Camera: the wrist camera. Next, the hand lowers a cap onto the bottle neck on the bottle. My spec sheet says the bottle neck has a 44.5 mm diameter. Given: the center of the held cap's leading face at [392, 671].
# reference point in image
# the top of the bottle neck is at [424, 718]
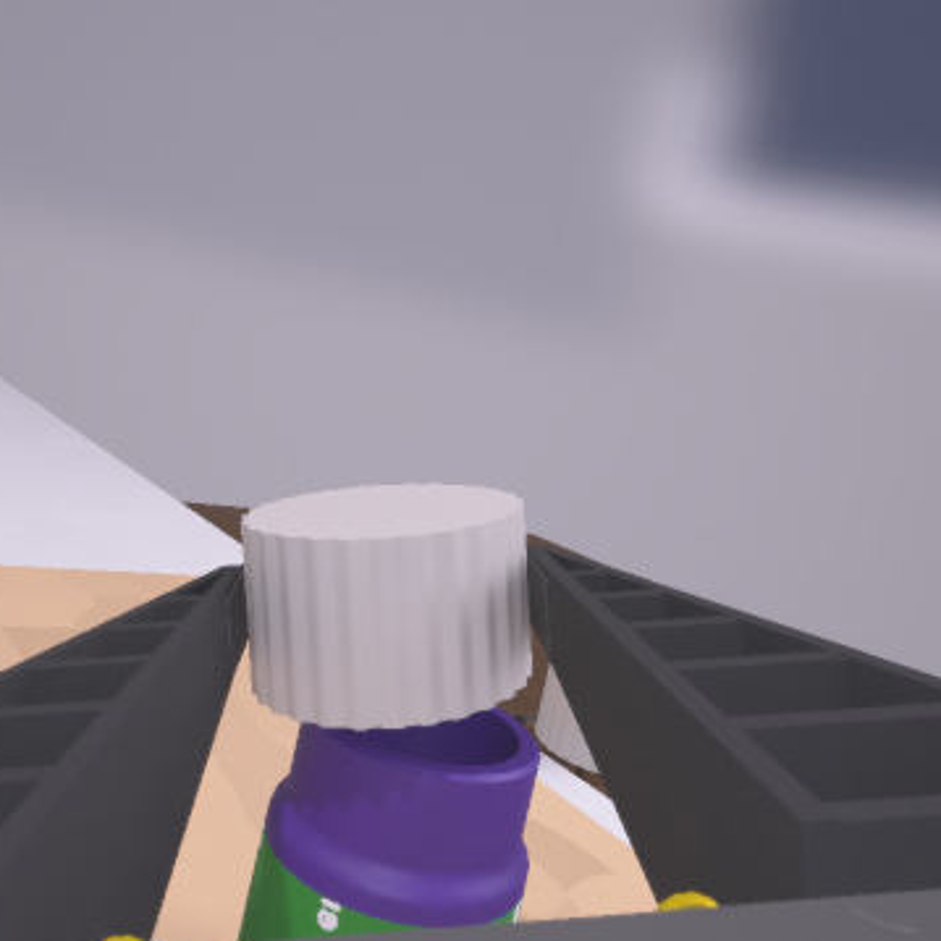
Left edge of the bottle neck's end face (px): [313, 690]
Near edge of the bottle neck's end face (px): [416, 765]
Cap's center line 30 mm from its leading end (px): [383, 511]
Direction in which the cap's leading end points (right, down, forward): [0.05, 1.00, 0.04]
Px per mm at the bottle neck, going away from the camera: 2.0
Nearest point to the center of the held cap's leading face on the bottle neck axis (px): [432, 680]
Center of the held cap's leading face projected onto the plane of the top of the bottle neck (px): [383, 709]
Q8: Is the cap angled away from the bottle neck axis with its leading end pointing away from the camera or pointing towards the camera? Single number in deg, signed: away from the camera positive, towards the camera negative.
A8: +3
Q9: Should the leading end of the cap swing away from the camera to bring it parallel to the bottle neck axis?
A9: No
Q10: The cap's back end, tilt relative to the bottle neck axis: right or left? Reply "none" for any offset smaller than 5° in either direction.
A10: Left
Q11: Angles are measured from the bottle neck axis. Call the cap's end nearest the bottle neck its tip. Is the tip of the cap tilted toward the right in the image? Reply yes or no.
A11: yes
